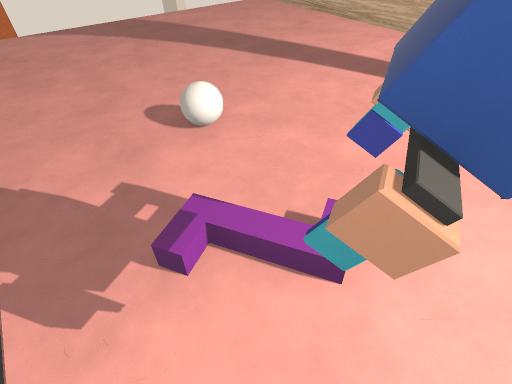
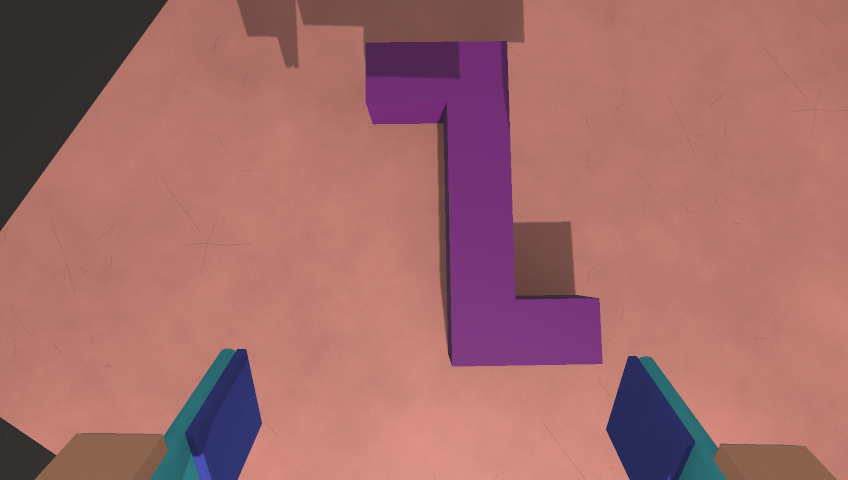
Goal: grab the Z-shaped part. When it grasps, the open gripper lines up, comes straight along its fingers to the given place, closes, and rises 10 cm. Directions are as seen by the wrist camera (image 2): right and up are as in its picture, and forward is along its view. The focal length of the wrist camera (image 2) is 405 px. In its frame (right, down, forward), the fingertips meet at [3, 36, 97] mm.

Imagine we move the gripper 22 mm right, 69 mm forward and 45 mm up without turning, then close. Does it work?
No.

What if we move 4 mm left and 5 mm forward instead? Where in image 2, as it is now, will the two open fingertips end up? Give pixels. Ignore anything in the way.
[245, 380] and [588, 386]

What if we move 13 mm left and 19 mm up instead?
[199, 307] and [559, 314]
